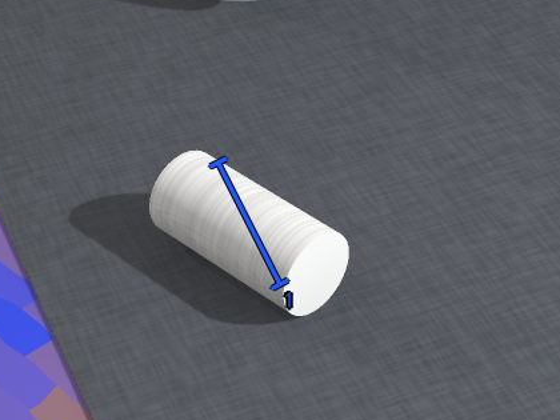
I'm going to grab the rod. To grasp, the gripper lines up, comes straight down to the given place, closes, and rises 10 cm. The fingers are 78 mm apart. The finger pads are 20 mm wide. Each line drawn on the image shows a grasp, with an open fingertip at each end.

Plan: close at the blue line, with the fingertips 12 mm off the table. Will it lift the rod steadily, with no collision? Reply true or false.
false
